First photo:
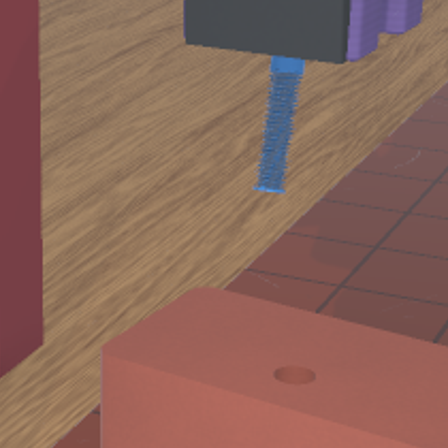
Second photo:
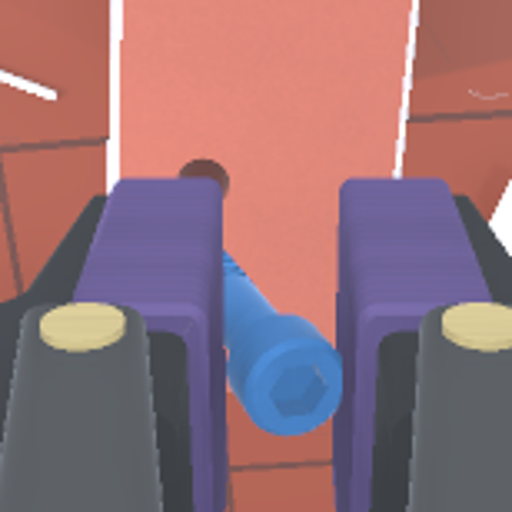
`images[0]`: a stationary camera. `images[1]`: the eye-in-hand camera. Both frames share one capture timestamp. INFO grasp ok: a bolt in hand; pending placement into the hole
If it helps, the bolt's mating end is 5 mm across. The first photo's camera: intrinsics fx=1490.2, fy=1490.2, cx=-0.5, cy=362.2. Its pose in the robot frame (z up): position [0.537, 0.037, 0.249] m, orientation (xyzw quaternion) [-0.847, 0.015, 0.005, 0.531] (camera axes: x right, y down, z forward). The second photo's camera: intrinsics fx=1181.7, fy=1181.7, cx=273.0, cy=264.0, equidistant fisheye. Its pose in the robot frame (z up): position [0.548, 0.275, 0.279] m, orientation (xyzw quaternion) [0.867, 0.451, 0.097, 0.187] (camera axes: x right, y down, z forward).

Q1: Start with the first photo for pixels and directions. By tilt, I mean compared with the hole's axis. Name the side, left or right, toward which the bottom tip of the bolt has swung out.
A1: left
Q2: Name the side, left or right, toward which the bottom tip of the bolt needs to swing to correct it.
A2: right
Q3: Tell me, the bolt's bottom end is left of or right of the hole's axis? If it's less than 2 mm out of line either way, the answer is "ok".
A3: Left
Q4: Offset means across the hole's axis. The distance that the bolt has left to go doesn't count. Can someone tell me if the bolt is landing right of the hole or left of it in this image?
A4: It's landing left of it.
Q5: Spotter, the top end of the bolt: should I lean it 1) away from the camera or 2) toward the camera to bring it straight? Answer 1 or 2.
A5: 2
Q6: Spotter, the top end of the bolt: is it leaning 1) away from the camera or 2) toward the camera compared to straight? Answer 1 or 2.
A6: 1
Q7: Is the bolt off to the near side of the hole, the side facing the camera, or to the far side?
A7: far
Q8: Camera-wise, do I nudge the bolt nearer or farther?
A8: nearer
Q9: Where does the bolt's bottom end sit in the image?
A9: [269, 191]
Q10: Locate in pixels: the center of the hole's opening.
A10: [294, 375]
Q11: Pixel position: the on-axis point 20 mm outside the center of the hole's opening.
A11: [303, 252]
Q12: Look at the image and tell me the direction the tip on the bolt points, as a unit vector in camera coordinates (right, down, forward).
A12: [-0.12, 0.98, 0.15]
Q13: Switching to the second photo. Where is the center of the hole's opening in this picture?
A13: [203, 183]
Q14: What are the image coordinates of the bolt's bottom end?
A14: [177, 234]
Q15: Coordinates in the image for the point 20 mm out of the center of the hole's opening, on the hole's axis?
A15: [192, 251]
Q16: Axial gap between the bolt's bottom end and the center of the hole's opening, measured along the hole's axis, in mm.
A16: 29 mm
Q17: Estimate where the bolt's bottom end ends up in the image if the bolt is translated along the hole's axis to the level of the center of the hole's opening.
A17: [196, 139]
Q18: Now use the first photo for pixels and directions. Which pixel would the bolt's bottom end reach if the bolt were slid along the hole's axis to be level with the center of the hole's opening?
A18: [259, 368]
